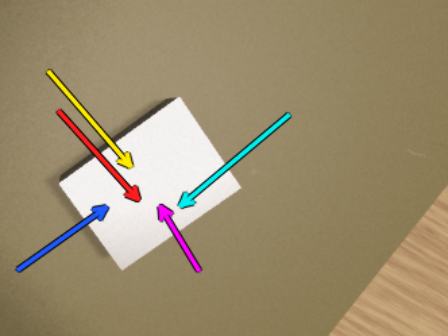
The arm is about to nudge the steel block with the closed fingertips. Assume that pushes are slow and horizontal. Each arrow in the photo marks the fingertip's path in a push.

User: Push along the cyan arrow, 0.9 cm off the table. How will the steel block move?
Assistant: It slides, and turns clockwise by about 40° (seen from above).
